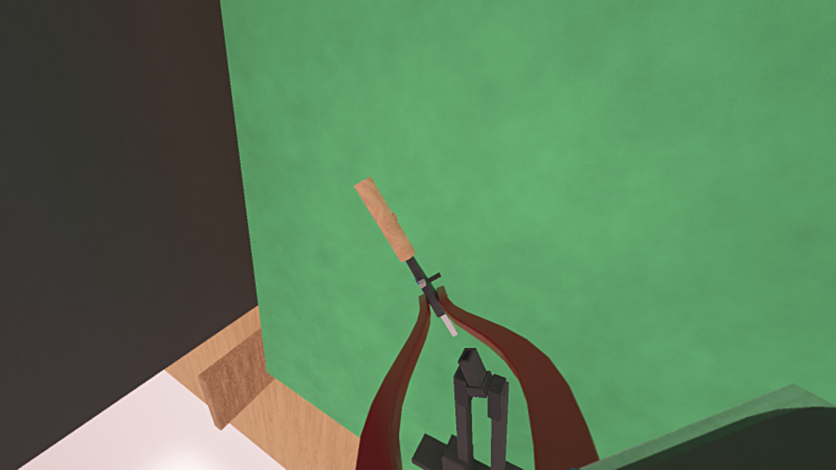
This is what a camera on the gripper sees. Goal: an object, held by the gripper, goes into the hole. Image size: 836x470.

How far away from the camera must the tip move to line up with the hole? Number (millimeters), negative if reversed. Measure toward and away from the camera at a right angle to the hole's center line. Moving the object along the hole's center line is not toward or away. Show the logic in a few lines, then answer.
Tip at [454, 332], hole at [466, 354]
Gap along the axis ≈ 16.9 mm
Pushed straight in, it lands at [465, 357]
Its miss has a component of 1.8 px toward the camera
Scale that way ≈ 1.09 px/mm
Offset = 1.8 / 1.09 = 1.7 mm
So: 1.7
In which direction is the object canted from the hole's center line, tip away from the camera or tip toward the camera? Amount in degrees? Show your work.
Tip at [454, 332]
50 mm back along its center line: [409, 258]
If it were straight, that would be at [417, 253]
The difference has a component of 1.2 px toward the camera
At about 0.46 px/mm, that's 1.2 / 0.46 = 2.6 mm
Its tail end leans asin(2.6 / 50) = 3° that way, so its tip points away from the camera
So: Away, 3°
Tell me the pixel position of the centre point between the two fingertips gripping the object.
[432, 292]
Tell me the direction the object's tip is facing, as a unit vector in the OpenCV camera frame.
[0.49, 0.84, 0.23]
